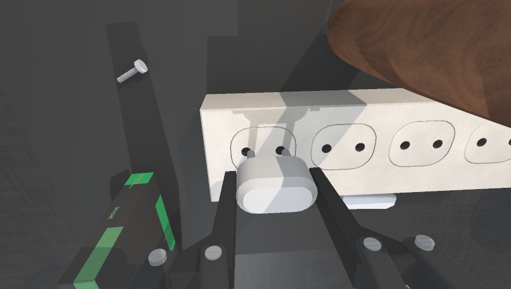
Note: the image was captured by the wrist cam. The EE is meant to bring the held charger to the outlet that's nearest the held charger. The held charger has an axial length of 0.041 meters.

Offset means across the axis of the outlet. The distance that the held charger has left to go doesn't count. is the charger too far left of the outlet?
no
